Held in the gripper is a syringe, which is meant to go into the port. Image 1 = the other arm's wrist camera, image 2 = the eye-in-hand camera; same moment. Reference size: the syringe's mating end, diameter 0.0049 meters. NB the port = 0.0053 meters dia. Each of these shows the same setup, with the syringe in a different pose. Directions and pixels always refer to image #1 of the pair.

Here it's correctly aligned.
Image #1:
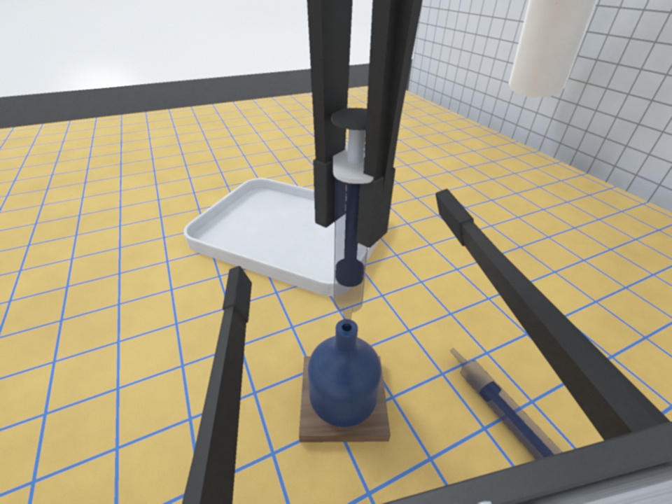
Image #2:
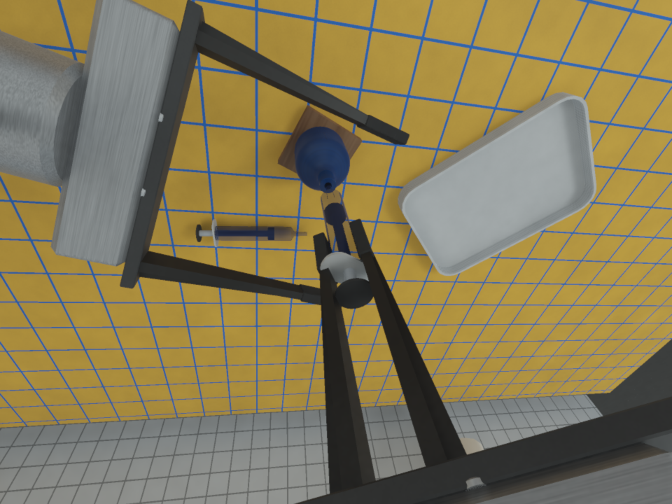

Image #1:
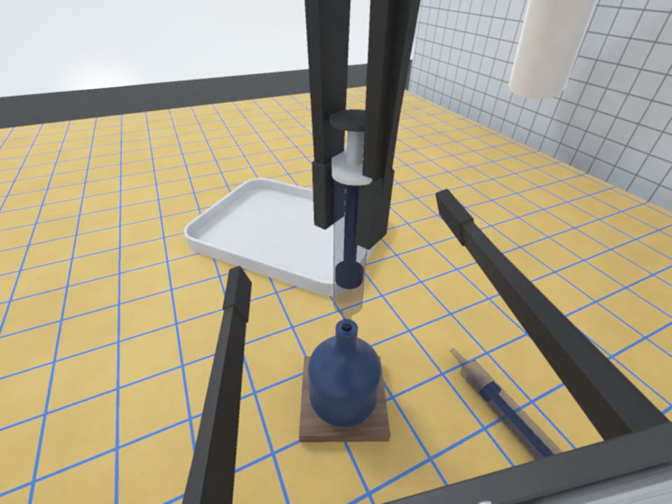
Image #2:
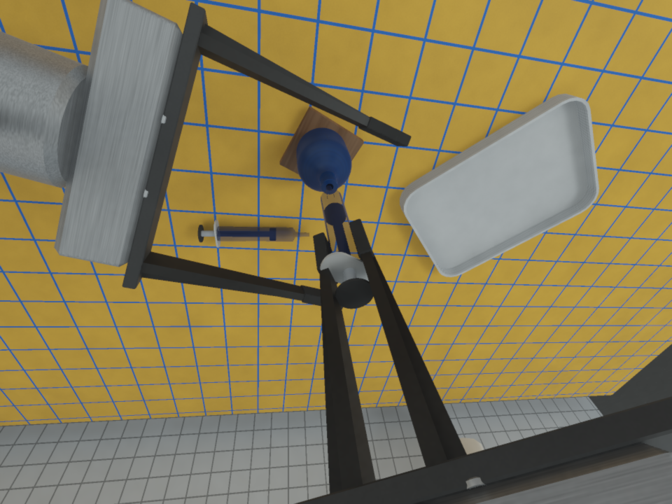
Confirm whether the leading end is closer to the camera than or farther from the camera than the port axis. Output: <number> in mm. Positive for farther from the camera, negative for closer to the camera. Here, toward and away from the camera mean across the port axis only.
-1.4

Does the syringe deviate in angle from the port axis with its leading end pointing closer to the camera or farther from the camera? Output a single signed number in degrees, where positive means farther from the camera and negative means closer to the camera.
0

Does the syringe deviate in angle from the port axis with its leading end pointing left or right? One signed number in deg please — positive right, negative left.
0

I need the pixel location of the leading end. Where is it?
(346, 325)

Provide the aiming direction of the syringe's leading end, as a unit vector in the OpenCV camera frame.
[-0.01, 0.77, 0.63]

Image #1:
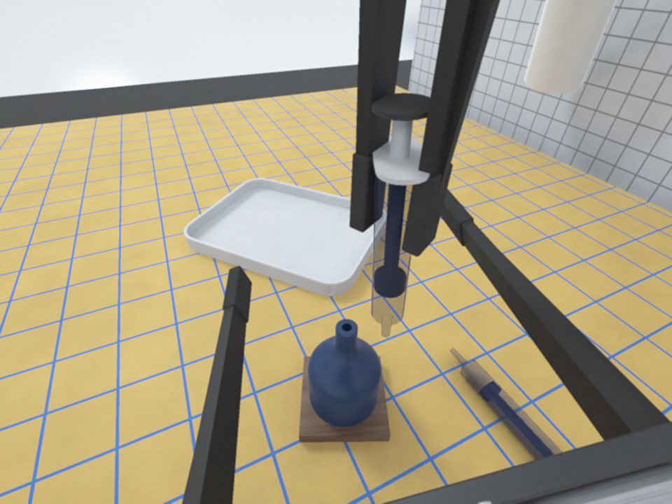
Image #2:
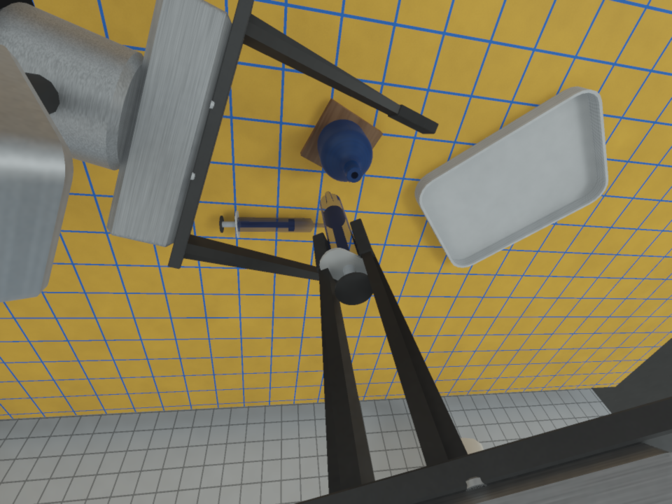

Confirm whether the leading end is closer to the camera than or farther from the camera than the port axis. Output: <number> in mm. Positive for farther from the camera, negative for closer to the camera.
-11.0

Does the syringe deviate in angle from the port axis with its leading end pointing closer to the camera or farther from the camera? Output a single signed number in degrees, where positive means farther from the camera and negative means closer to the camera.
2

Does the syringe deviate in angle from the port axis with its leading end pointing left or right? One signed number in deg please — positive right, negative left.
3

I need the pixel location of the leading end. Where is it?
(385, 334)

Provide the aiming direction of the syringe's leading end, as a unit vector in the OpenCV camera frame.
[0.05, 0.75, 0.66]

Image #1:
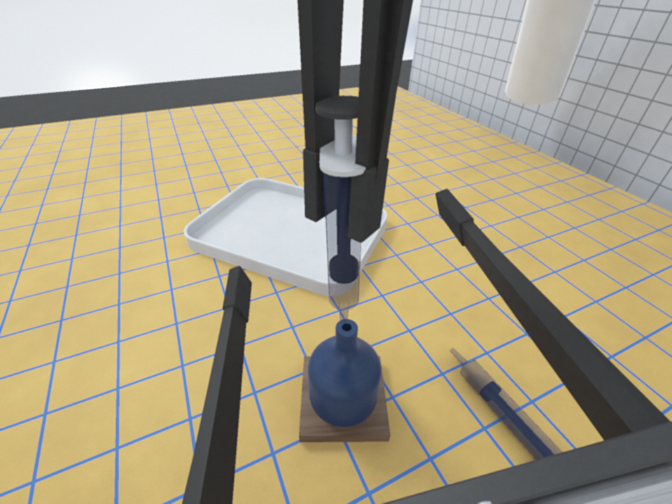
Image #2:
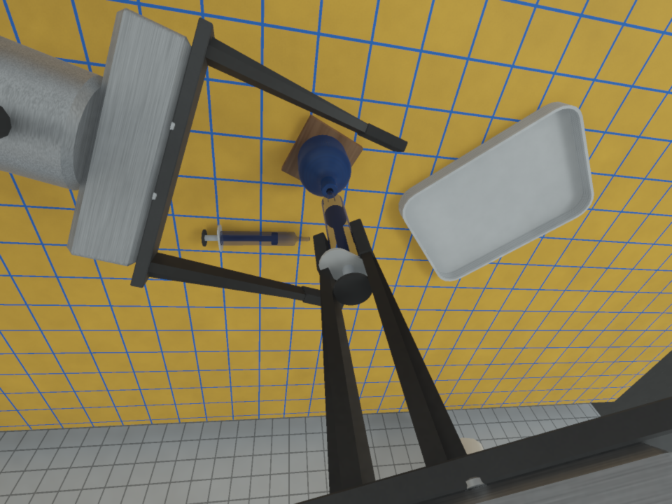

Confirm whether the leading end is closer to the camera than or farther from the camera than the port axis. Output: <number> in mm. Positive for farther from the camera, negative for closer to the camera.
-2.3

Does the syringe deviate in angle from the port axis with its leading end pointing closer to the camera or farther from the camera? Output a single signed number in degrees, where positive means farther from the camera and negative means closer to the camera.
2

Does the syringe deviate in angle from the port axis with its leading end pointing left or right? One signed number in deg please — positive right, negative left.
2

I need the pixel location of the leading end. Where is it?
(343, 320)

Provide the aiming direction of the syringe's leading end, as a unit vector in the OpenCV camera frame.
[0.02, 0.75, 0.66]
